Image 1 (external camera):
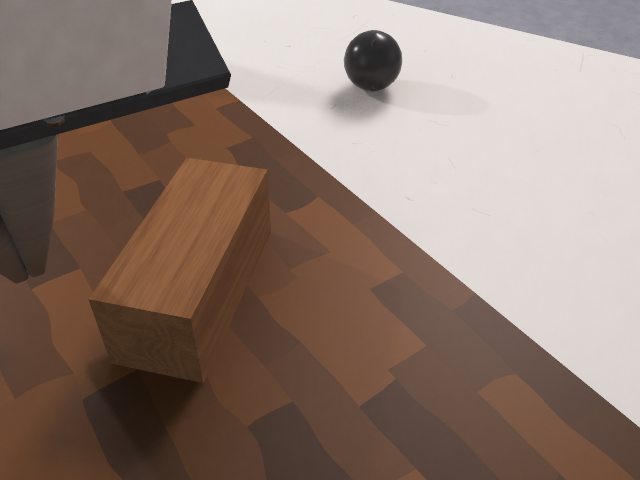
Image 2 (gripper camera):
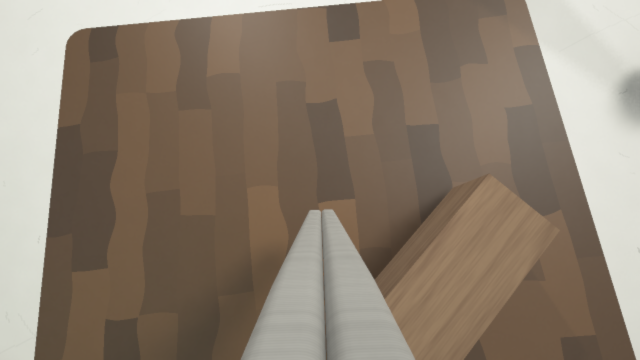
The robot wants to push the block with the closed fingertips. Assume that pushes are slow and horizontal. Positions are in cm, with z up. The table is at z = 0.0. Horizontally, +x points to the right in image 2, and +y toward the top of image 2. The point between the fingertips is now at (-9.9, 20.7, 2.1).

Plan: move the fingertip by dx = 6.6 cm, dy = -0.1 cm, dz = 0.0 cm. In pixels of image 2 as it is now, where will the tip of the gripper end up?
(479, 223)

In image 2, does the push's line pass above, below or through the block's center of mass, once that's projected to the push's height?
Above it

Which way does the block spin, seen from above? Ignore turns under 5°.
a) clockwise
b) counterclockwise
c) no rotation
a
